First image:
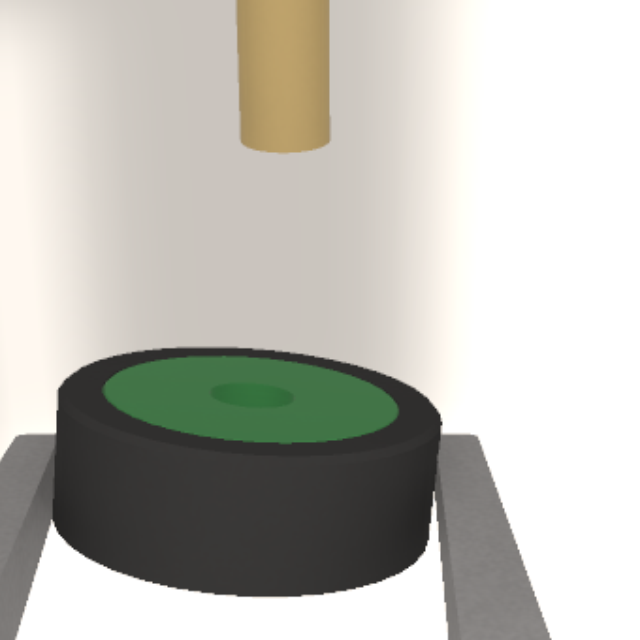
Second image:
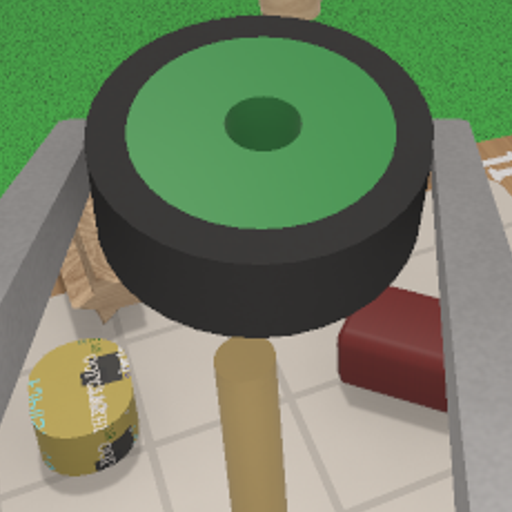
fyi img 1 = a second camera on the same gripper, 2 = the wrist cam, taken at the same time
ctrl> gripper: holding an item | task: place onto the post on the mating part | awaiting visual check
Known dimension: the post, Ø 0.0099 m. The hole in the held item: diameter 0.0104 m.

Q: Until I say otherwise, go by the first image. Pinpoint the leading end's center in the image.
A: (252, 395)
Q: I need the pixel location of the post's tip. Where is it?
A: (285, 140)
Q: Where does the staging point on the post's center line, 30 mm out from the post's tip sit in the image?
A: (289, 382)
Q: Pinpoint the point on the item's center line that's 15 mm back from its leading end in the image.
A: (243, 511)
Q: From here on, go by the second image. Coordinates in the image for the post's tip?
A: (244, 357)
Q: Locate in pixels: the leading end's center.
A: (261, 201)
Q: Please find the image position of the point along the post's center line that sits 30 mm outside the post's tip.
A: (230, 211)
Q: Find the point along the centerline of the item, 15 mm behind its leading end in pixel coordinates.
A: (263, 127)
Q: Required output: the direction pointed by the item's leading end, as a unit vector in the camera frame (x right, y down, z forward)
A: [-0.09, 0.76, 0.64]
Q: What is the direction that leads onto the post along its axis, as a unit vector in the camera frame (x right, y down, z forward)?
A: [0.00, 0.87, 0.50]
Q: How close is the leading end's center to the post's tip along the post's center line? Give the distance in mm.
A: 31.7 mm
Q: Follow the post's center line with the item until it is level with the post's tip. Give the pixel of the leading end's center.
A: (273, 356)
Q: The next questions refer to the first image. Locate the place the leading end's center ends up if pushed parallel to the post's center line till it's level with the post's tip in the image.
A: (244, 139)
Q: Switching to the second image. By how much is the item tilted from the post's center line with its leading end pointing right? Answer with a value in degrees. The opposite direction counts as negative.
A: -3
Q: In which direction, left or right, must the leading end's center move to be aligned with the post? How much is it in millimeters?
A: Left, 4.5 mm
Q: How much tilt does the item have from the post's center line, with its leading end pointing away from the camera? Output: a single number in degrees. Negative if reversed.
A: 11
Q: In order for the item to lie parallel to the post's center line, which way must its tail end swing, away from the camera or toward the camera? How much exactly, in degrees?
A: Away, 11°
